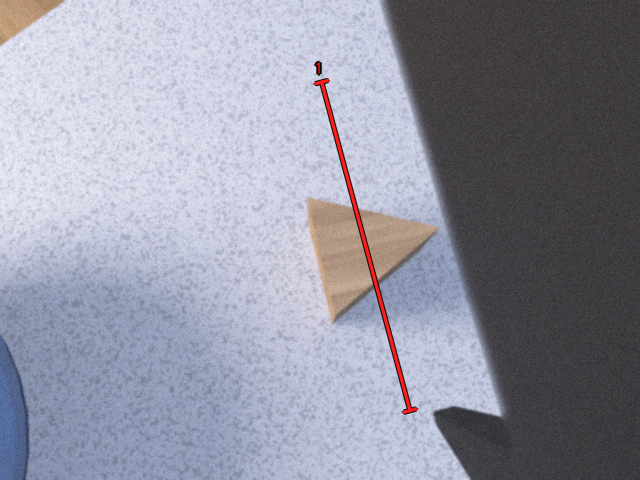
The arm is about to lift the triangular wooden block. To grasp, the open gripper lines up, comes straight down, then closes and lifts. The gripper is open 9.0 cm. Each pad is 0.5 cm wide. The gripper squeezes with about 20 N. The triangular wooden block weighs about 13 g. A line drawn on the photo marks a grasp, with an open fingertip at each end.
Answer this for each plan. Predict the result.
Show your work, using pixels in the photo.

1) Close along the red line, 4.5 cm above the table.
Open fingertips: (321, 82) and (409, 410)
Way in: clear.
Between the pads: nothing. They close 0.6 cm short of it.
Answer: The fingers miss it, and close on air.
